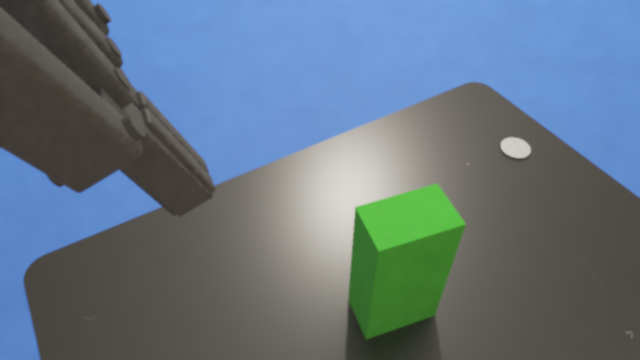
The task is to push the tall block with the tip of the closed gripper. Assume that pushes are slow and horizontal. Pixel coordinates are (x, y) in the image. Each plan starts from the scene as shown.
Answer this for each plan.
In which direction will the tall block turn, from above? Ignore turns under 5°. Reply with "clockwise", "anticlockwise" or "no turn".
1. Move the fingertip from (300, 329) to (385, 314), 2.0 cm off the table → anticlockwise
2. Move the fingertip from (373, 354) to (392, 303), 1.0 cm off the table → clockwise
